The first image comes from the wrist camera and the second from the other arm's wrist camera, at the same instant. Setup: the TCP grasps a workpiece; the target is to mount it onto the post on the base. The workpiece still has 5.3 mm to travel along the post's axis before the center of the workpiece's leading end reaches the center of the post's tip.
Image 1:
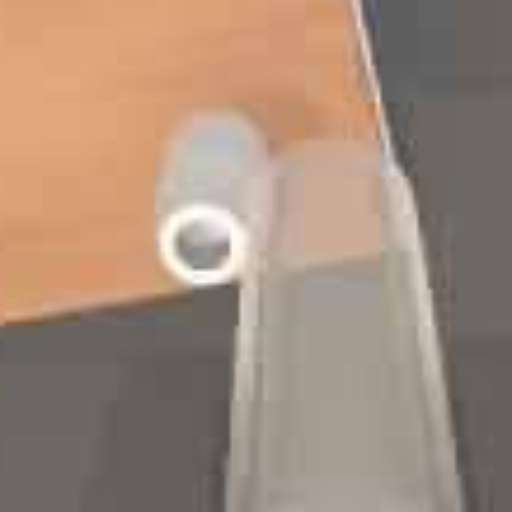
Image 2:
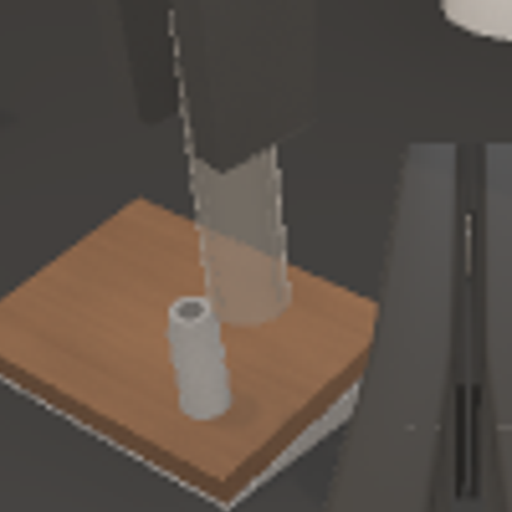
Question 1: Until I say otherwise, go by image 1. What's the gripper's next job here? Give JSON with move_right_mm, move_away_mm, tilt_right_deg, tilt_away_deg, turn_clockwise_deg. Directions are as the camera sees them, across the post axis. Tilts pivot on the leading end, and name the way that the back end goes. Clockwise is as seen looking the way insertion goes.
{"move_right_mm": -9.7, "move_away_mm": 5.8, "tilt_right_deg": -1, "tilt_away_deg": 0, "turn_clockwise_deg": 0}
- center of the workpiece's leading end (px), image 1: [330, 212]
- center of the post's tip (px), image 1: [202, 245]
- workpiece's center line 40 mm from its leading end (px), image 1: [342, 475]
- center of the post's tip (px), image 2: [190, 310]
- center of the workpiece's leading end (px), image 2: [249, 300]
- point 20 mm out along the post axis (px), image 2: [174, 211]
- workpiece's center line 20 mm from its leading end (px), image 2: [237, 198]
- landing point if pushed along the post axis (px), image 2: [252, 325]
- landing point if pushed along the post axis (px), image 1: [330, 187]

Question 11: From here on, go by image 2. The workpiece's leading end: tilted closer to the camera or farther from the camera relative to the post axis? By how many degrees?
farther, 0.5 deg

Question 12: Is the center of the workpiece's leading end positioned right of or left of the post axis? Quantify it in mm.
right, 9.6 mm

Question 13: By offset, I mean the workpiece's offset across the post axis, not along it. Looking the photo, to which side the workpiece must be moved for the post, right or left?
Left
